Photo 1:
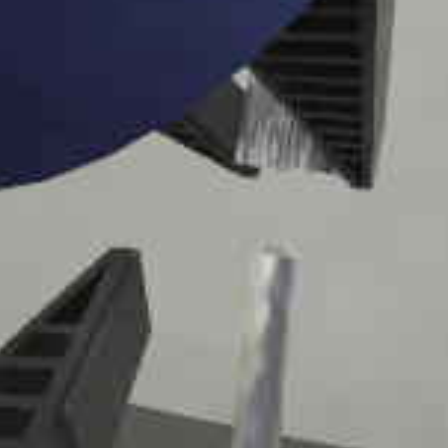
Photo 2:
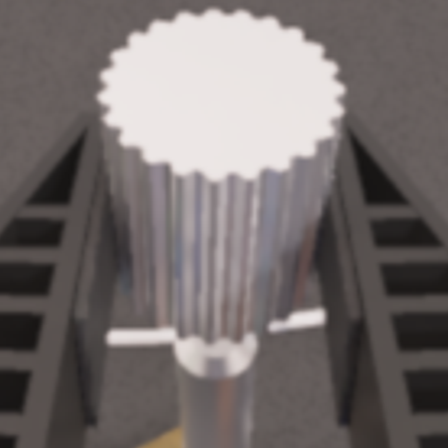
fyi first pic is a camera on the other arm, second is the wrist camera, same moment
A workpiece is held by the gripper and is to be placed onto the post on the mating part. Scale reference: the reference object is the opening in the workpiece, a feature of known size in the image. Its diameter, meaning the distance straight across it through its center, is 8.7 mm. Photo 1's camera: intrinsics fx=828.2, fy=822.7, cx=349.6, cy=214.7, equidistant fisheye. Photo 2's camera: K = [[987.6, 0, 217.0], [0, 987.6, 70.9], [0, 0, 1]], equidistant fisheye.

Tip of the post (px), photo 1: (279, 245)
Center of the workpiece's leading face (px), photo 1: (288, 169)
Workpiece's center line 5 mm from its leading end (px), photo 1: (293, 141)
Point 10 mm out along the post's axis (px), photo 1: (286, 188)
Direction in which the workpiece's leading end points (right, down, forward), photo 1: [-0.15, 0.99, -0.01]
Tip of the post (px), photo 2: (215, 335)
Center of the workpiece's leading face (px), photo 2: (215, 260)
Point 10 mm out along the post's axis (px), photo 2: (215, 280)
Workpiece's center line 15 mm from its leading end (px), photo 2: (219, 151)
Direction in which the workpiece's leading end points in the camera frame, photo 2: [-0.02, 0.74, 0.67]
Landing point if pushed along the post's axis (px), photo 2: (215, 335)
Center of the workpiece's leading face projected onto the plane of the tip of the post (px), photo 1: (279, 245)
